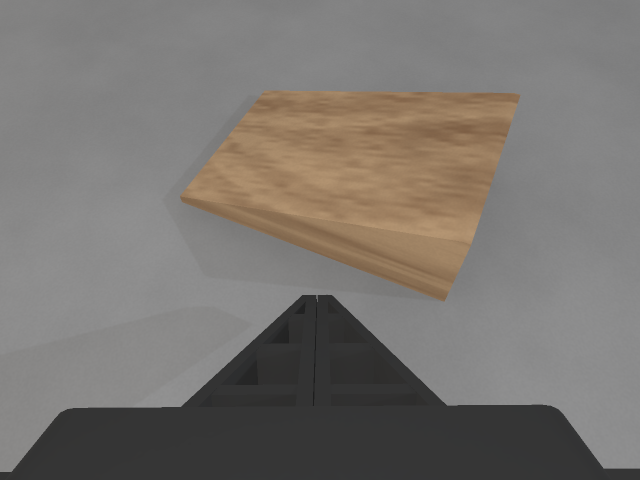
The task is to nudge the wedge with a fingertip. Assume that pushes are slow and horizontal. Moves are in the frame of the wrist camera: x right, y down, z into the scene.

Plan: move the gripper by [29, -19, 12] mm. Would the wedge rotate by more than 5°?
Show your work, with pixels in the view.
The push goes from [317, 306] to [417, 234].
In the view, it goes mostly right.
The center of mass is at [376, 173]. Projected to the push's height, it's at [377, 169].
The push's line passes below the center of mass.
Pushing right, below the center of mass, turns it counterclockwise.
Answer: Yes

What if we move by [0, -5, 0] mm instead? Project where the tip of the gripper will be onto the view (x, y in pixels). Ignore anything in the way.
[317, 286]

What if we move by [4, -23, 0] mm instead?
[334, 216]

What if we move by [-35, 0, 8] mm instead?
[189, 302]
